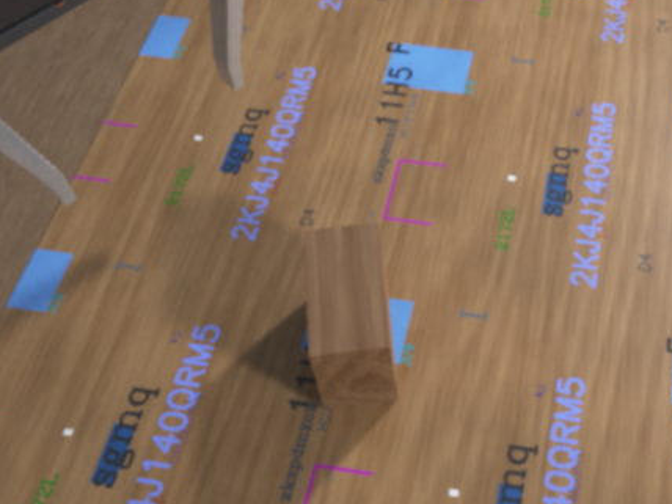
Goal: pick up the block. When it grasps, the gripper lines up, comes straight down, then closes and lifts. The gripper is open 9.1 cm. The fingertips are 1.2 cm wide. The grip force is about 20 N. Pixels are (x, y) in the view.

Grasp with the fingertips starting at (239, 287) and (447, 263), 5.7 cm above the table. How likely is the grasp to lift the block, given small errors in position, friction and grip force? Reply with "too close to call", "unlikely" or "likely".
unlikely
